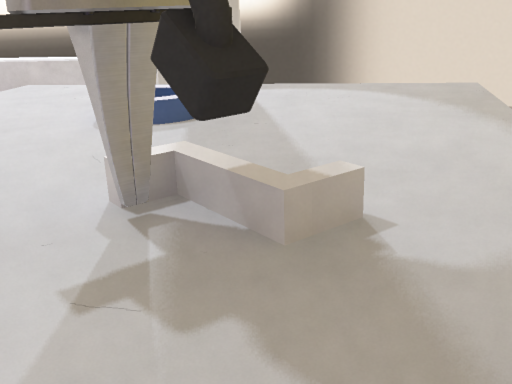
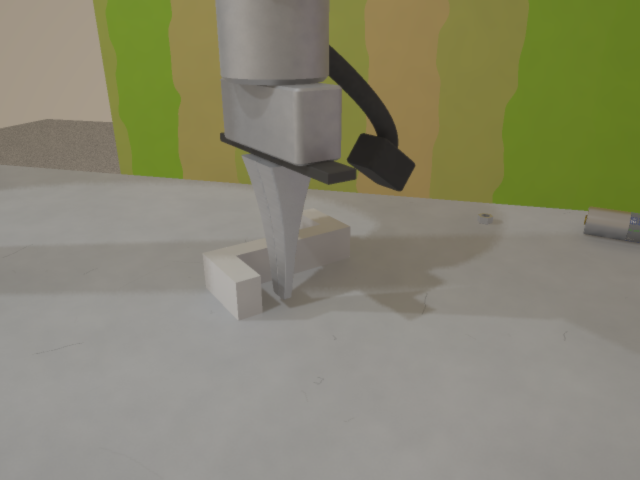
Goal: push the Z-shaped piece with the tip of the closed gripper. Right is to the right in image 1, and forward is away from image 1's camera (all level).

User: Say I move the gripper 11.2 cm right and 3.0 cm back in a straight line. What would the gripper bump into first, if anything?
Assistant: The Z-shaped piece
